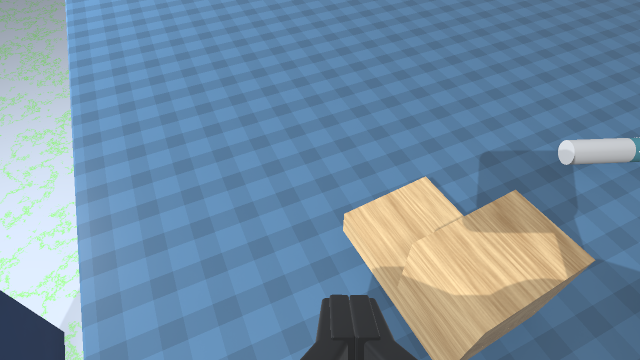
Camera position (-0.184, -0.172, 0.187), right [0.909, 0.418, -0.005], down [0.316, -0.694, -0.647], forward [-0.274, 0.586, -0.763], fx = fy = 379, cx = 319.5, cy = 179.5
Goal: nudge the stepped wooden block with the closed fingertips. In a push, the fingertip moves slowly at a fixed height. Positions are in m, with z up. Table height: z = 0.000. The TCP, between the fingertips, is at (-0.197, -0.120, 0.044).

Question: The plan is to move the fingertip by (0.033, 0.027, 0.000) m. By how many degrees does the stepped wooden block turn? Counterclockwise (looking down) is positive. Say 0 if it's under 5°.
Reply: 14

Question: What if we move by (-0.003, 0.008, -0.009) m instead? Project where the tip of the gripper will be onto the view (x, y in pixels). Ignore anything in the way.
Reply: (347, 304)
